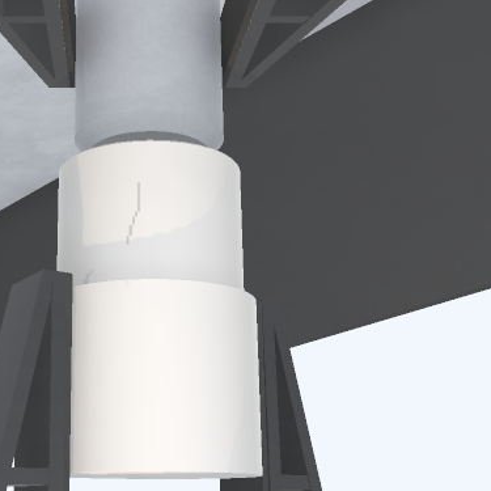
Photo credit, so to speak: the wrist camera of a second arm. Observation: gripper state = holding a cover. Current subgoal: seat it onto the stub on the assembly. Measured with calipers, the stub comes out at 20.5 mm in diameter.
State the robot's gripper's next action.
It's lined up and straight, so slide it straight on.
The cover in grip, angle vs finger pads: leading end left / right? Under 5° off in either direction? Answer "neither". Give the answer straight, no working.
neither
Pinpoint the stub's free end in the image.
(148, 155)
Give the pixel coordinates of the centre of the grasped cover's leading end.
(149, 173)
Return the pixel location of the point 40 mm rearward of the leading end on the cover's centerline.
(151, 474)
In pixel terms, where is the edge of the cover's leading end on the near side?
(148, 138)
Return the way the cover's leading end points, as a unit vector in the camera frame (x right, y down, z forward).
[0.01, -0.97, 0.25]
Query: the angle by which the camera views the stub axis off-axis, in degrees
68°
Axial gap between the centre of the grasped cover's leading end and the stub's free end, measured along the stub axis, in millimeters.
3 mm
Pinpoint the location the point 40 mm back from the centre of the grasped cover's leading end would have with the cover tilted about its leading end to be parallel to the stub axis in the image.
(151, 474)
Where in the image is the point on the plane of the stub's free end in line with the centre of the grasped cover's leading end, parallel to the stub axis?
(148, 155)
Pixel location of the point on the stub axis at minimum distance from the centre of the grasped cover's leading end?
(149, 173)
